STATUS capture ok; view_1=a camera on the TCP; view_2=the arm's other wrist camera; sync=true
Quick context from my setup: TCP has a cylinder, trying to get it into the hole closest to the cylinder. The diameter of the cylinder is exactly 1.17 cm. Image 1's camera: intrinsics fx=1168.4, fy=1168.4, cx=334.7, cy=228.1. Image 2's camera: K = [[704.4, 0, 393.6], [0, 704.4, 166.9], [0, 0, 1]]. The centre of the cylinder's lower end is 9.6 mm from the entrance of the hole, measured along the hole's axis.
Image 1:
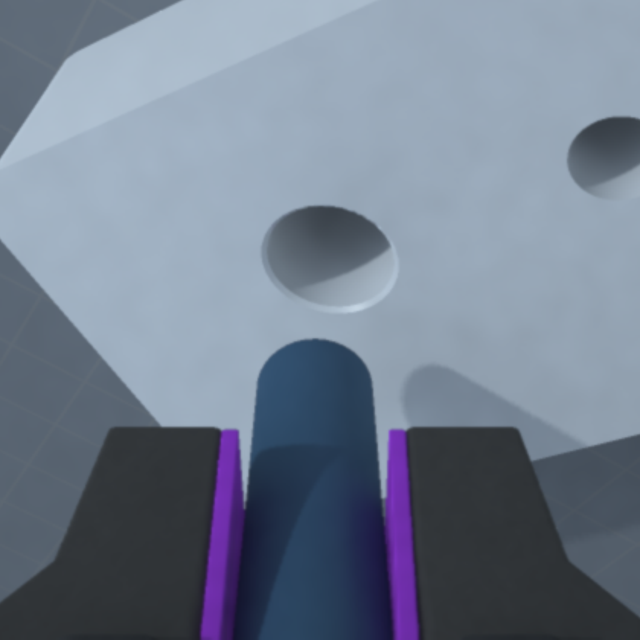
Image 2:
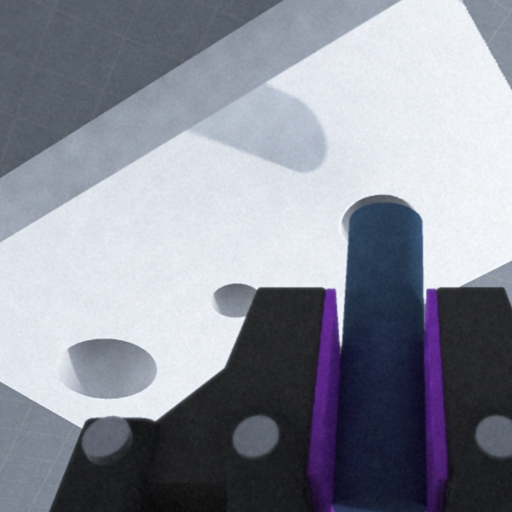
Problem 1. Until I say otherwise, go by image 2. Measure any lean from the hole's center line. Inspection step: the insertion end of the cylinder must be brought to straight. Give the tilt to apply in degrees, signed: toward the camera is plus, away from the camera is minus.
-13.8°

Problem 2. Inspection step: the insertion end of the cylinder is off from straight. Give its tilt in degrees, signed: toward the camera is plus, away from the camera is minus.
13.8°

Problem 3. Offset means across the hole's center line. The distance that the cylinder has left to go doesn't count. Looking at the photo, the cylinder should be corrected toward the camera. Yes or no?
No

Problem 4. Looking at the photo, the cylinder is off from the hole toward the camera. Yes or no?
Yes
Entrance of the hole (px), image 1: [329, 261]
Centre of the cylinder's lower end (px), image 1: [314, 390]
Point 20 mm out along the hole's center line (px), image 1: [295, 402]
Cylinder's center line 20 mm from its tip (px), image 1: [313, 512]
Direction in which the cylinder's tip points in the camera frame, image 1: [-0.01, -0.39, 0.92]
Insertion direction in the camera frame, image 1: [0.15, -0.61, 0.78]
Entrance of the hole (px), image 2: [378, 225]
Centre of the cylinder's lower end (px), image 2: [386, 223]
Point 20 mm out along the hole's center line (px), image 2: [395, 311]
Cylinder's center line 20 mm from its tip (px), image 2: [383, 342]
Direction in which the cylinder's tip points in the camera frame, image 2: [0.01, -0.79, 0.61]
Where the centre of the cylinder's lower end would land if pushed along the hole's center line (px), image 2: [378, 185]
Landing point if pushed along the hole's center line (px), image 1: [329, 325]

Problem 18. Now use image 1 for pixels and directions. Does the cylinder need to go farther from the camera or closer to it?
Closer to the camera, by 8.8 mm.

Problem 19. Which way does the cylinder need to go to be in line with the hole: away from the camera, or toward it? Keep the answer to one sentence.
It needs to go toward the camera.
